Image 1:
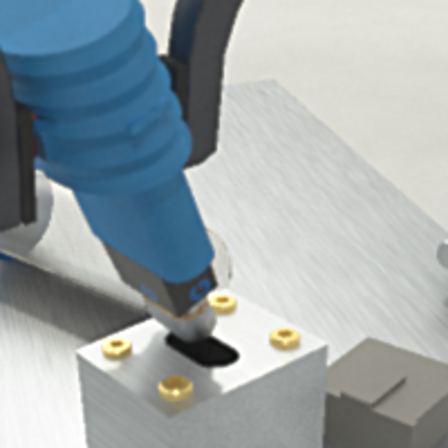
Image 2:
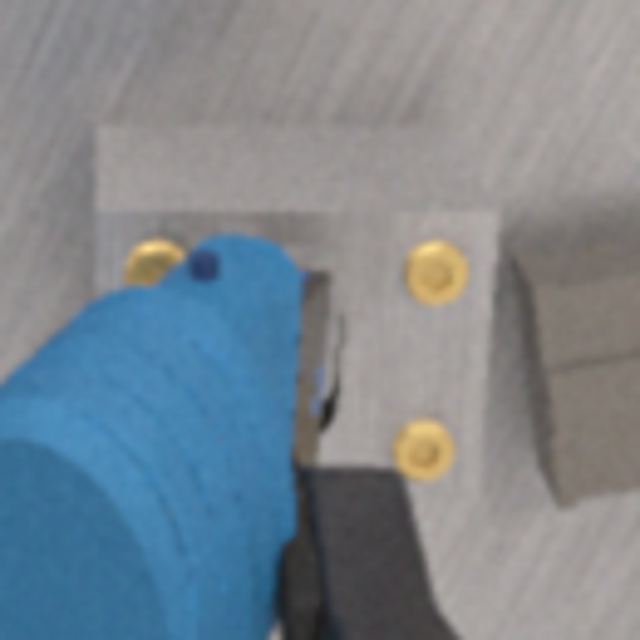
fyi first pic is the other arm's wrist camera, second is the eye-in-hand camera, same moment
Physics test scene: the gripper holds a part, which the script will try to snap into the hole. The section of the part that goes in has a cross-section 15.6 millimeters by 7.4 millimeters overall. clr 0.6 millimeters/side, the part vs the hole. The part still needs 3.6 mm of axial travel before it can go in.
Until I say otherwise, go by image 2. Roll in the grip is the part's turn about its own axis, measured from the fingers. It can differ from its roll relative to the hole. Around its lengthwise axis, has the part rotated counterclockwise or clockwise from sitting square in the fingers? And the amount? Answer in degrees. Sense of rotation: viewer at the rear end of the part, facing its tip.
1° clockwise
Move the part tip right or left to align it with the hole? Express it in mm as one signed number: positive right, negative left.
-1.6
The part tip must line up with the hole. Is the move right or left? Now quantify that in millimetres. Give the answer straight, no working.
1.6 mm left
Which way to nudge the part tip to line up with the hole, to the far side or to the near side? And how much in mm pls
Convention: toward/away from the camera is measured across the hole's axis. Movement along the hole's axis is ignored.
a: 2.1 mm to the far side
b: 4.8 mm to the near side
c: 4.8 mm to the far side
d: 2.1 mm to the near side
c
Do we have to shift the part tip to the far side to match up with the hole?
yes
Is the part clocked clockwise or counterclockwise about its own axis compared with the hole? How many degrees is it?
1° clockwise
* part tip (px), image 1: (184, 319)
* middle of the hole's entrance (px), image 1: (201, 347)
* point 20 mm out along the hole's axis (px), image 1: (199, 246)
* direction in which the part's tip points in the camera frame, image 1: [0.36, 0.62, 0.70]
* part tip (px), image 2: (301, 324)
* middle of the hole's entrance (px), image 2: (292, 362)
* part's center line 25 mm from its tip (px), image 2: (213, 433)
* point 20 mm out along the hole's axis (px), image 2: (315, 452)
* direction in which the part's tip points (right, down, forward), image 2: [0.36, -0.37, 0.86]
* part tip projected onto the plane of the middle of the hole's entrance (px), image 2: (297, 310)
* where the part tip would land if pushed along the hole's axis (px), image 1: (185, 336)
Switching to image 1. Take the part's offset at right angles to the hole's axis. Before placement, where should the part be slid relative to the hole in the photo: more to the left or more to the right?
It should be slid more to the right.
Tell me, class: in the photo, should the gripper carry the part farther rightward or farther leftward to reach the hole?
It should carry it farther rightward.
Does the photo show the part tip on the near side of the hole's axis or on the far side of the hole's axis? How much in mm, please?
4.1 mm to the far side
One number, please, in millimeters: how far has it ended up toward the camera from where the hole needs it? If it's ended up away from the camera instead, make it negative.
-4.1 mm
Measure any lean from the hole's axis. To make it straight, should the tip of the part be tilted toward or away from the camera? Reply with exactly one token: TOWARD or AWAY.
TOWARD
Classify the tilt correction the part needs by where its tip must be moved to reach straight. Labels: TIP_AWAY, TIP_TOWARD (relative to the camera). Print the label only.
TIP_TOWARD
